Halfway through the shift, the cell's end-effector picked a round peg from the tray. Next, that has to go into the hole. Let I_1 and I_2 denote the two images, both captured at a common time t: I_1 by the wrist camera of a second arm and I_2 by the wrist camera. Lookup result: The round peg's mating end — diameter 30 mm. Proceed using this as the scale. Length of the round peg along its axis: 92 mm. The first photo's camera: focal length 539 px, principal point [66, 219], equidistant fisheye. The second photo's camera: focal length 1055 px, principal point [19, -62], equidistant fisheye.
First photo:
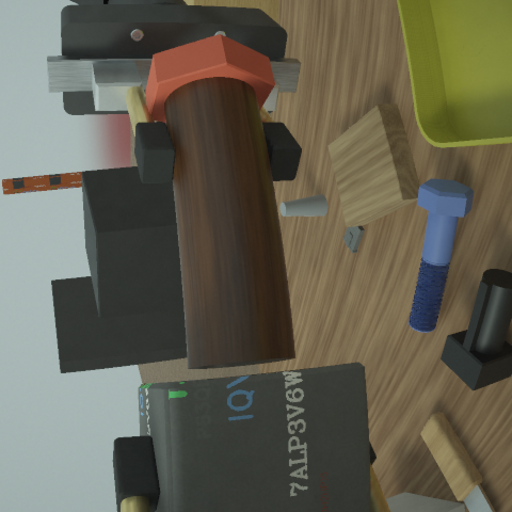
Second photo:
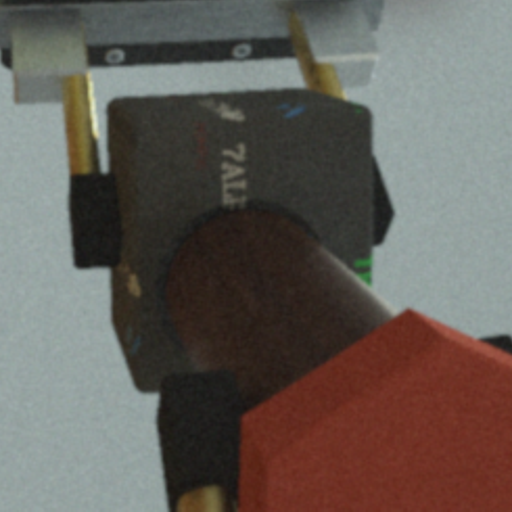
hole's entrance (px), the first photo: [240, 376]
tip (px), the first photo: [241, 364]
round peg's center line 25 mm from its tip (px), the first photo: [234, 275]
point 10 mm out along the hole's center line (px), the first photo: [237, 340]
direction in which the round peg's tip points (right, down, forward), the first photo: [0.03, 0.95, -0.32]
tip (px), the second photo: [245, 287]
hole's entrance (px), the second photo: [244, 287]
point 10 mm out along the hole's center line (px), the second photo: [256, 301]
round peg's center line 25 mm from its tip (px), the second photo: [278, 330]
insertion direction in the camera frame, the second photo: [-0.02, 0.05, 1.00]
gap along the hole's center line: 3 mm
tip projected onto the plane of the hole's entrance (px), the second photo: [241, 283]
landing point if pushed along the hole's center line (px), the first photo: [242, 375]
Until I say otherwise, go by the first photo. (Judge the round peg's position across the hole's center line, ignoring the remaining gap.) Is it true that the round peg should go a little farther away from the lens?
Yes
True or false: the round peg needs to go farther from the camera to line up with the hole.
True
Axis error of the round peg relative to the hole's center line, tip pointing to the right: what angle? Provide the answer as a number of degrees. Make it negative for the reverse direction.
0
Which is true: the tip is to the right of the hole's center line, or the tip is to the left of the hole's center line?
right
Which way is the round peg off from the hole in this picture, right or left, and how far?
Right, 1 mm
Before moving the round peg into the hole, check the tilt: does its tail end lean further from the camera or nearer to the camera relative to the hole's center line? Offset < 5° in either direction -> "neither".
neither
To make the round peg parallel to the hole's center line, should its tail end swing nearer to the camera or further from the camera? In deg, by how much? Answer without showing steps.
1° nearer
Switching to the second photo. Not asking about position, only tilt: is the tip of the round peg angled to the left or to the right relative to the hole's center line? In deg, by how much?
0°
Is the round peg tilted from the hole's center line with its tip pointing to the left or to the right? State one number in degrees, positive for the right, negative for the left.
0
